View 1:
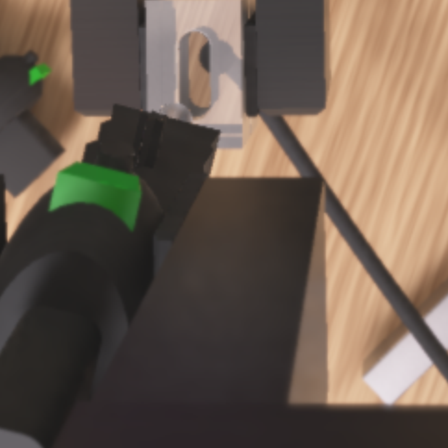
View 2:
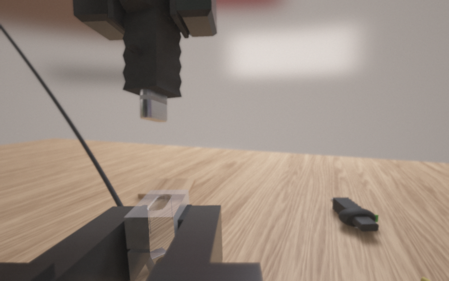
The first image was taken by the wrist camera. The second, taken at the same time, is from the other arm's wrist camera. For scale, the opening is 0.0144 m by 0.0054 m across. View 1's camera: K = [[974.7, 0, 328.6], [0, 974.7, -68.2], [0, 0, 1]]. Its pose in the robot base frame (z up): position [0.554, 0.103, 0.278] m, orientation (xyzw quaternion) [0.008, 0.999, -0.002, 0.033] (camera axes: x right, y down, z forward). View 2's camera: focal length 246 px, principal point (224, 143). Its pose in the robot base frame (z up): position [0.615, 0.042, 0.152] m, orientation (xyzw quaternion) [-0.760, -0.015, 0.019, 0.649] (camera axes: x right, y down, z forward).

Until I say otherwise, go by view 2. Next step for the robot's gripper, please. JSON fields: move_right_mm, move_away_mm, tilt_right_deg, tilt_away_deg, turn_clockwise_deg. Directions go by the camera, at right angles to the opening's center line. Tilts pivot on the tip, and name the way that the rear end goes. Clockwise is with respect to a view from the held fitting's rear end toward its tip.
{"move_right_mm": 0.0, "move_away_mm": -6.1, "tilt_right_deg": -4, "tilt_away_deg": -11, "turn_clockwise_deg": -16}

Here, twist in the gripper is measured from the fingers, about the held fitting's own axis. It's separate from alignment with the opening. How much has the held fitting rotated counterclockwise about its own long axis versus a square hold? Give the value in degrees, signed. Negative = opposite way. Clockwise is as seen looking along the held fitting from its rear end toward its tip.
-15.5
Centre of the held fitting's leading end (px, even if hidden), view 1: (169, 147)
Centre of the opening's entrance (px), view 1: (193, 74)
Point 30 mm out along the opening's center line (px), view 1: (153, 105)
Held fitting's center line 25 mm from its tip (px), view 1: (123, 240)
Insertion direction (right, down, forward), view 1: [0.04, 0.01, 1.00]
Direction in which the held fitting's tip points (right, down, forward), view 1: [0.04, -0.20, 0.98]
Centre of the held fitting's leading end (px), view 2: (154, 120)
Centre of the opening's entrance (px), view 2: (160, 201)
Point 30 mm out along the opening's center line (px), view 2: (154, 119)
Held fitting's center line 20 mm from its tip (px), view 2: (154, 66)
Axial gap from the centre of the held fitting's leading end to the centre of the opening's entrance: 29.5 mm
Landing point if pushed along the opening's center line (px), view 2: (160, 195)
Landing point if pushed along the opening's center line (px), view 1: (205, 109)

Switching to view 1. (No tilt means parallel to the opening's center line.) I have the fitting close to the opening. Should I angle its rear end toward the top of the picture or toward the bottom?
Top

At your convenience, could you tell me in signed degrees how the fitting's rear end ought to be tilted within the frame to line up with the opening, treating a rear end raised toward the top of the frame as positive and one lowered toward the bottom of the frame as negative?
+11.8°
